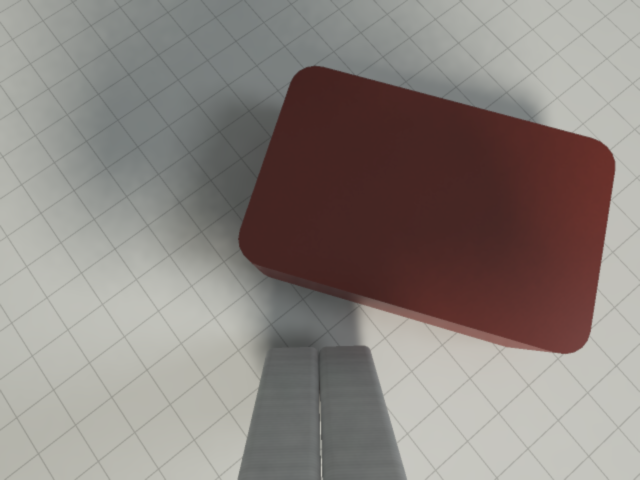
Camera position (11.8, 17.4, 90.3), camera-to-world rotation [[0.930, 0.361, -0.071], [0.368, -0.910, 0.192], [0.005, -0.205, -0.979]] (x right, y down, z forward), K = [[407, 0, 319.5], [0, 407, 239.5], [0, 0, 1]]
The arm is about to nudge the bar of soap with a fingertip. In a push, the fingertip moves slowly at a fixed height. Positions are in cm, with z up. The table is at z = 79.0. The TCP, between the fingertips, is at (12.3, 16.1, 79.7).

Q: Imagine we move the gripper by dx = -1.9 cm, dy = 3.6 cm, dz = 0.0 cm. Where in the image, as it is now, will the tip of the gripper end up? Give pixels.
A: (301, 227)

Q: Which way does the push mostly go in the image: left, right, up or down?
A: up

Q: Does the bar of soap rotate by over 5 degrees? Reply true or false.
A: true
